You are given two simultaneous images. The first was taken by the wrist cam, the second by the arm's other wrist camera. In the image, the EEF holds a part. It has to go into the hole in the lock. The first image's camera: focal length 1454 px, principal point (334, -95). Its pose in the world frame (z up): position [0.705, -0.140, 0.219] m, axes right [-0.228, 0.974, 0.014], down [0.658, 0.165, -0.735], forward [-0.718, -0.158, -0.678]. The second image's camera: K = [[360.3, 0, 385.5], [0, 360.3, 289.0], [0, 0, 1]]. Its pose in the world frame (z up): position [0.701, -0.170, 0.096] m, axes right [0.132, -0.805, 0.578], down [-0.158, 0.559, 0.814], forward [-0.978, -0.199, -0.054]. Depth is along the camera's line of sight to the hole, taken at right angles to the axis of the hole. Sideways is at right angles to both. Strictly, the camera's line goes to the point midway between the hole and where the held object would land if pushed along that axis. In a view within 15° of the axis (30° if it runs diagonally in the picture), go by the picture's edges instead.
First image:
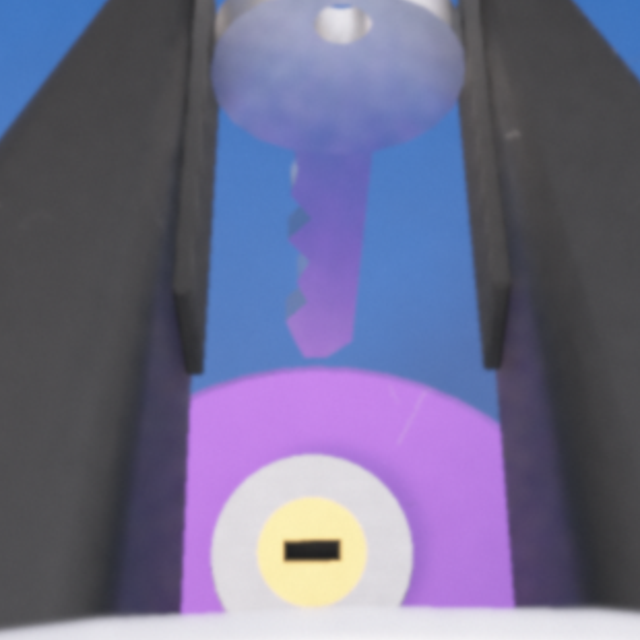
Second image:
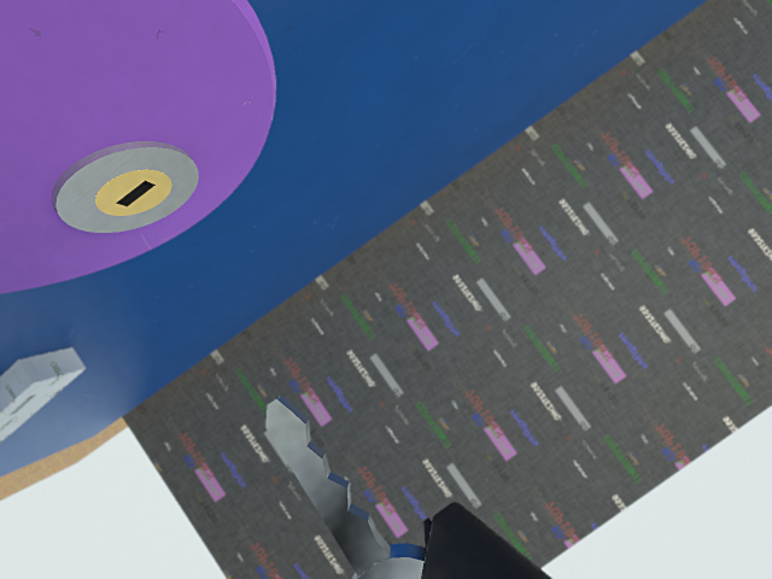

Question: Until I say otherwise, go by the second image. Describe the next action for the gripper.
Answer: It's lined up and straight, so push it straight in.
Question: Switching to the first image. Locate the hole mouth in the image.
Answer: (312, 550)
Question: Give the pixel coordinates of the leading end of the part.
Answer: (315, 346)
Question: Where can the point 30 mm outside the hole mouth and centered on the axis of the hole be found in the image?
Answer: (313, 420)
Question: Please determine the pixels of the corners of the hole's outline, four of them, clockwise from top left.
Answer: (282, 539), (341, 538), (341, 562), (282, 563)
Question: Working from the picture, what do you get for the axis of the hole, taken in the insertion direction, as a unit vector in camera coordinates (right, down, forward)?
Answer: [-0.01, 0.73, 0.68]
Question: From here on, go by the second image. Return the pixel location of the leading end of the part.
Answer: (274, 400)
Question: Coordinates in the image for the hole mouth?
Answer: (135, 193)
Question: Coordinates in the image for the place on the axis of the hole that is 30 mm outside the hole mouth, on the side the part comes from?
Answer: (229, 332)
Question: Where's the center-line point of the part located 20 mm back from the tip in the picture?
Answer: (337, 501)
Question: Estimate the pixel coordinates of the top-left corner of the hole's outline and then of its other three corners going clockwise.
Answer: (115, 203), (145, 180), (155, 184), (127, 206)
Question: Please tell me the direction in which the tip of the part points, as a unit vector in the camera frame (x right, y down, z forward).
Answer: [-0.55, -0.83, 0.05]
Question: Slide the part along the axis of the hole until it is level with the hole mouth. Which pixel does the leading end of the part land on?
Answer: (135, 193)
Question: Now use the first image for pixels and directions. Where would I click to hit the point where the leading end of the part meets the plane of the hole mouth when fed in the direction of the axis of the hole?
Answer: (312, 551)
